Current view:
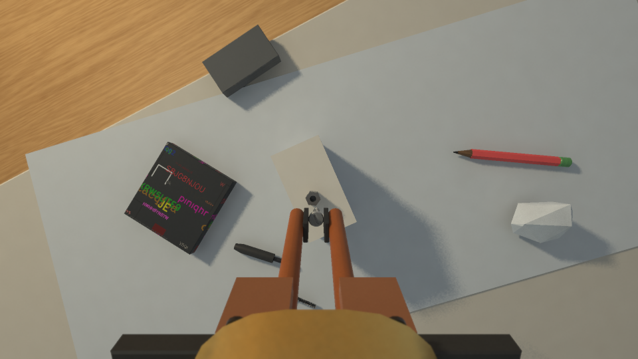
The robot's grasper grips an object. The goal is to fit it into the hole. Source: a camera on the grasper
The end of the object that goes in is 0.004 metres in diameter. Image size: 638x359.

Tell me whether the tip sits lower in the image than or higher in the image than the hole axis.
lower

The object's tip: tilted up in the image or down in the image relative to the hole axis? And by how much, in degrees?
0°

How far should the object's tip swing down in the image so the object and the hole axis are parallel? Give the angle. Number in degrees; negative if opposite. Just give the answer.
0

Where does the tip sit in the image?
(316, 210)

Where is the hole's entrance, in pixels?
(312, 198)

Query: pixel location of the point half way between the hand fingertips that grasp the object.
(316, 216)

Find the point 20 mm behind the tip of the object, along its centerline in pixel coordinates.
(316, 216)

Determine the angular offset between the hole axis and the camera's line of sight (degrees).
6

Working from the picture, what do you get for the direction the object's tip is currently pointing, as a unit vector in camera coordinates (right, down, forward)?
[0.01, -0.03, 1.00]

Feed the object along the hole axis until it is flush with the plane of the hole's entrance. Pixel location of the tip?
(316, 204)

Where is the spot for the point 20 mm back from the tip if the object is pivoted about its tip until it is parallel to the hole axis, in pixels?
(316, 216)
